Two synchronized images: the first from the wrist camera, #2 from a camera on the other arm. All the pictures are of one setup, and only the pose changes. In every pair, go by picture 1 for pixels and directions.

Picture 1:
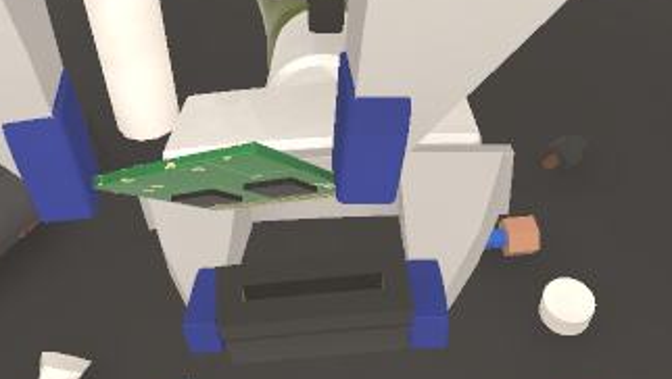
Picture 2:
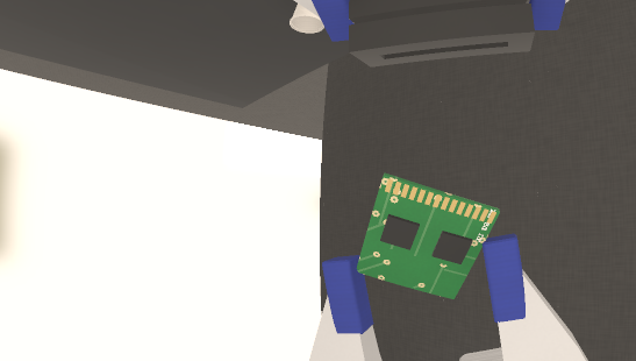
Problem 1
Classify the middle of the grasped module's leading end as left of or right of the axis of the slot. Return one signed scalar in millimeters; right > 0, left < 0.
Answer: -2.3
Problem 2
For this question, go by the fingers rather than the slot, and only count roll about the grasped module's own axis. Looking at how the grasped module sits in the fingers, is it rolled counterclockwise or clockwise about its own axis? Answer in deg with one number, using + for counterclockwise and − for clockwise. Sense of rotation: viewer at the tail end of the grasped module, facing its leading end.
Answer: -1
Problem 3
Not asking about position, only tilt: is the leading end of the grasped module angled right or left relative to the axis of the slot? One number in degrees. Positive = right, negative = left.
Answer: 27

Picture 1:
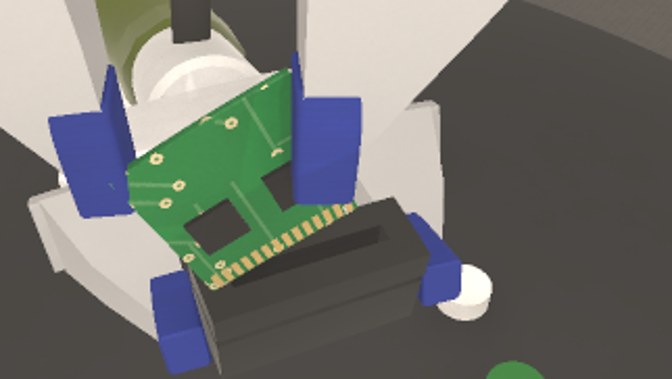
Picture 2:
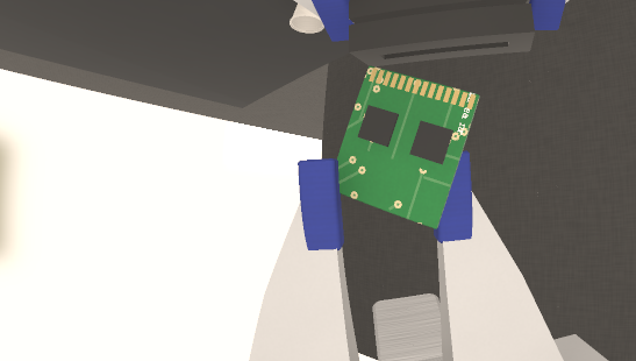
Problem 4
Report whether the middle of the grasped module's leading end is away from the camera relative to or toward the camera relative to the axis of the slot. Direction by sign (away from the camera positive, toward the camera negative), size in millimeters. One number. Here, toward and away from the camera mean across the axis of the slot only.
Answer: -3.6
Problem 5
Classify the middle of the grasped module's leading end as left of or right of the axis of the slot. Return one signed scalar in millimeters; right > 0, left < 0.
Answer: -4.8
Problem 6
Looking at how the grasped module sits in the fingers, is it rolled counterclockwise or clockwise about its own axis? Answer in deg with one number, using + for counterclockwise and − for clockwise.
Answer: 20
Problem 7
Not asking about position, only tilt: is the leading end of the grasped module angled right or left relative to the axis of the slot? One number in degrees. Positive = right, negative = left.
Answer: 21
